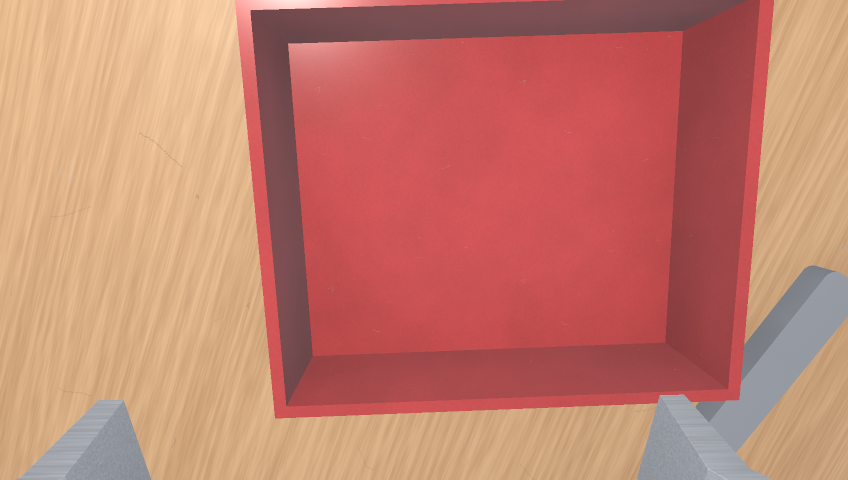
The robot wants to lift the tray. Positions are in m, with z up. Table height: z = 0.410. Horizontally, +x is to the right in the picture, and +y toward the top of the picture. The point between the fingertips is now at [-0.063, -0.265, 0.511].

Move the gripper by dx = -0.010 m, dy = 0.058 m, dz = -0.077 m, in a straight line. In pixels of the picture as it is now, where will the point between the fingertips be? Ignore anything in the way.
[373, 142]

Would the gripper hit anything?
No

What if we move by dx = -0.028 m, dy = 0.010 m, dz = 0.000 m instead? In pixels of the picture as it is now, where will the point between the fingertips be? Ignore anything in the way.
[246, 393]

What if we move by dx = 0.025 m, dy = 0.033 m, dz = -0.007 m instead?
[524, 265]

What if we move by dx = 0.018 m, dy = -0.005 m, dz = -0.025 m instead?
[472, 397]

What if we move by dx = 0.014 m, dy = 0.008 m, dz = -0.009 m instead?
[463, 378]
